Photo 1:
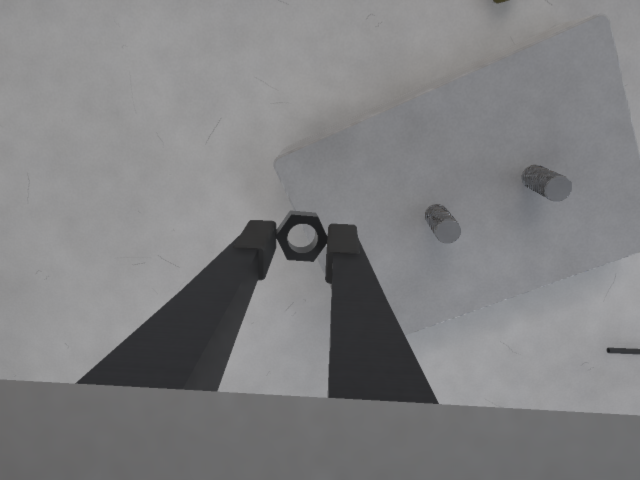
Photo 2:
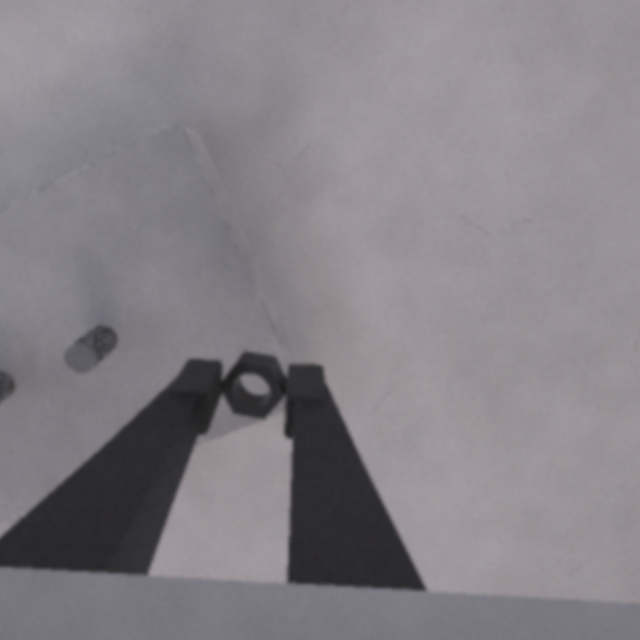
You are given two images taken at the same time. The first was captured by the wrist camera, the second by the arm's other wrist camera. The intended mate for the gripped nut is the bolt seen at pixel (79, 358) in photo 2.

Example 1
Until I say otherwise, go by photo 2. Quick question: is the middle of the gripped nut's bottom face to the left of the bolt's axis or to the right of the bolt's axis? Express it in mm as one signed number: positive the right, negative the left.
44.1
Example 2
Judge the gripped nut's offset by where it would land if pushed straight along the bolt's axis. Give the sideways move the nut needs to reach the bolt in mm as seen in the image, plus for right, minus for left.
-44.1 mm
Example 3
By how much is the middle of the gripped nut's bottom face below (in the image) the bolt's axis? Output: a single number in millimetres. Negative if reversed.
1.7
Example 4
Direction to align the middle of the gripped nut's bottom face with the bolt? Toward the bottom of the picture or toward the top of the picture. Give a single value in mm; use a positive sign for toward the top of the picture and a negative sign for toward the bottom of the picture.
1.7
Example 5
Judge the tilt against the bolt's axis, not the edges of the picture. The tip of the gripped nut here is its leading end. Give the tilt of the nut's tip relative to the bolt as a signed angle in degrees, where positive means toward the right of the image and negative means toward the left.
+9°
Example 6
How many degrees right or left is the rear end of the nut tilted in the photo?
9° left.
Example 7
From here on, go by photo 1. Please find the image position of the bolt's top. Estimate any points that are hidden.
(448, 231)
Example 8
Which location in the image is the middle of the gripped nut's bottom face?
(300, 233)
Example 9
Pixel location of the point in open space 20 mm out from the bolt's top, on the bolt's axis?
(465, 255)
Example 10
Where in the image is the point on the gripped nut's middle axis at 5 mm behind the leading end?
(302, 237)
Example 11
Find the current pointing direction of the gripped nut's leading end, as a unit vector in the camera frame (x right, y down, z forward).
[-0.11, -0.23, 0.97]
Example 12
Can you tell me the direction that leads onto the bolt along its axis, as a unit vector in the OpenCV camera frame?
[0.04, -0.33, 0.94]
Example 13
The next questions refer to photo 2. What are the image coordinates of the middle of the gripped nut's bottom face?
(258, 378)
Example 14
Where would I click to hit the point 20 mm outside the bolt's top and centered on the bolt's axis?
(45, 386)
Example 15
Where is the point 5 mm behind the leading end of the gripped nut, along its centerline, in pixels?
(253, 387)
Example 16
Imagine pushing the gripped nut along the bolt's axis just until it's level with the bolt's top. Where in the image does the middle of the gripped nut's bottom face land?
(260, 367)
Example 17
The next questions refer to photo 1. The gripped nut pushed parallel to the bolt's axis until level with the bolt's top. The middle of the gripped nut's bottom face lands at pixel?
(302, 224)
